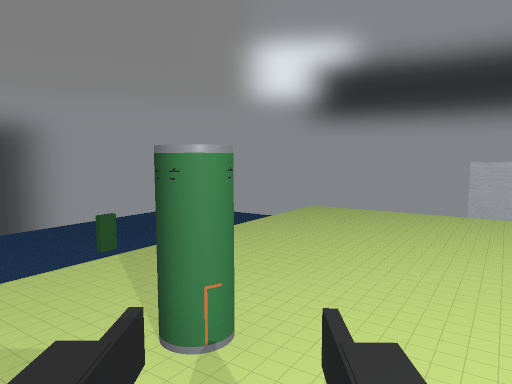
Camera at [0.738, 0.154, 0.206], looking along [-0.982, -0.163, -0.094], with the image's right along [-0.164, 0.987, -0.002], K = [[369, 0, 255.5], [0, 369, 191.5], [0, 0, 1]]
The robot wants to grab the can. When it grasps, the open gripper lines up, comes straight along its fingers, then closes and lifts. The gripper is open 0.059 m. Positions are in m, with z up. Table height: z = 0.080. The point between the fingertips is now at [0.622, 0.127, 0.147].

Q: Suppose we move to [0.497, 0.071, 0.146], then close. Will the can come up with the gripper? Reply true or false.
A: true

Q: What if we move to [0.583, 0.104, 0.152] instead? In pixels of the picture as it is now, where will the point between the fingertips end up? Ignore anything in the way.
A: [203, 278]

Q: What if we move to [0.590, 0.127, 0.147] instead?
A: [250, 297]

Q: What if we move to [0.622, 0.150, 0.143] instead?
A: [303, 350]

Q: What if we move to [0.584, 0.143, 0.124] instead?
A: [290, 347]

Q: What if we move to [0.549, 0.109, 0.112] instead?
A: [232, 329]

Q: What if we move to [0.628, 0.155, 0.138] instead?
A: [319, 379]

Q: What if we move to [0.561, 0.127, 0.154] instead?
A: [260, 261]
